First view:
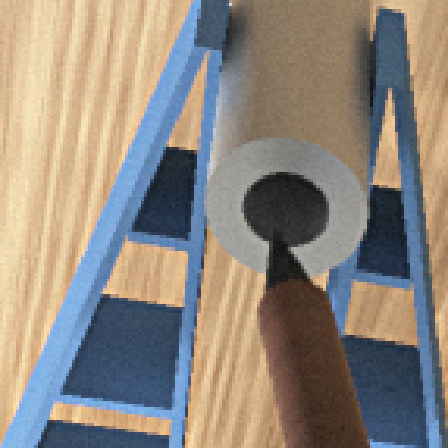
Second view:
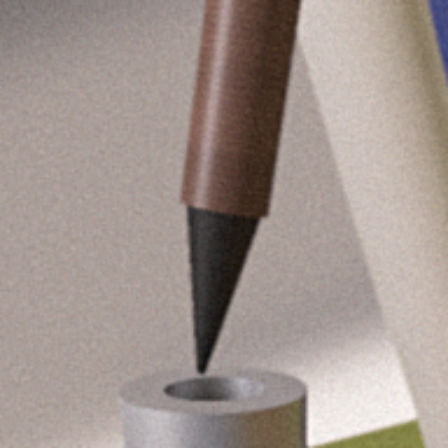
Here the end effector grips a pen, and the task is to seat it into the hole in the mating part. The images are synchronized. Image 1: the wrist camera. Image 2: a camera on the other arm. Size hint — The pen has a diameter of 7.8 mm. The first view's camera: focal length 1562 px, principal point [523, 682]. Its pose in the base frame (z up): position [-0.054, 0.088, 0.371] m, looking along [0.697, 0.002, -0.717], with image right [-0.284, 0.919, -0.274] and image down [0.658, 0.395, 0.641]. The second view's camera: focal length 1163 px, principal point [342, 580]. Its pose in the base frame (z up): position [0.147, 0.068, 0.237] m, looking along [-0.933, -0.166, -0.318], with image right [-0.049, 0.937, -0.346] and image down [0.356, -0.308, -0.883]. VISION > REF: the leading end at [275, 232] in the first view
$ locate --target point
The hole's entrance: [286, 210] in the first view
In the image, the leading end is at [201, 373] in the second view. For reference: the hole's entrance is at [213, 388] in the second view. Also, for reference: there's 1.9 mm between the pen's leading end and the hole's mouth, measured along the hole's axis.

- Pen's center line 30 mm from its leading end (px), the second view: [251, 19]
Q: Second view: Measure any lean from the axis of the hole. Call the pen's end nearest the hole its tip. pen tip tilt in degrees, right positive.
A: -11
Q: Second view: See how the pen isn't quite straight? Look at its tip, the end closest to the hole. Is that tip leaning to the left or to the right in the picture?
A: Left
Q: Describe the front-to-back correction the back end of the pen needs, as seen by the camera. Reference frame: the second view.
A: Leaning toward the camera
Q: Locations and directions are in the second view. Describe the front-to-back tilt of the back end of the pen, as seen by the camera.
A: Leaning away from the camera
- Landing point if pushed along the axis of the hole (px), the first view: [276, 222]
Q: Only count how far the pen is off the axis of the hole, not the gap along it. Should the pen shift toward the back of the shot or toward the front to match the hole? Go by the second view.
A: Toward the back
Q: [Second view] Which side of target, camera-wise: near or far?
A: Near.
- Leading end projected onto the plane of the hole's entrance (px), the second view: [202, 393]
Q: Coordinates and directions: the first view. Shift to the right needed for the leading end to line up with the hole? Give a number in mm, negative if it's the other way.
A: 1
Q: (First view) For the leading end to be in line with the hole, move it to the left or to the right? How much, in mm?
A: Right, 1 mm
